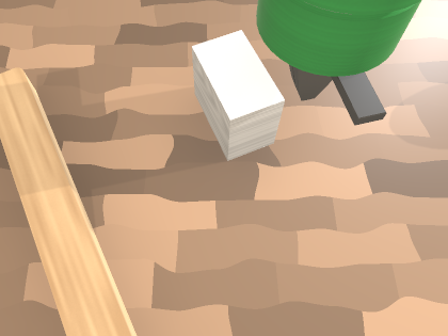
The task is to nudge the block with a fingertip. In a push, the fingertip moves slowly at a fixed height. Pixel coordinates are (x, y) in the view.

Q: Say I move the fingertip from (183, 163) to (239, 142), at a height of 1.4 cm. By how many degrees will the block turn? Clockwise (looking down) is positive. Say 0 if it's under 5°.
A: -32
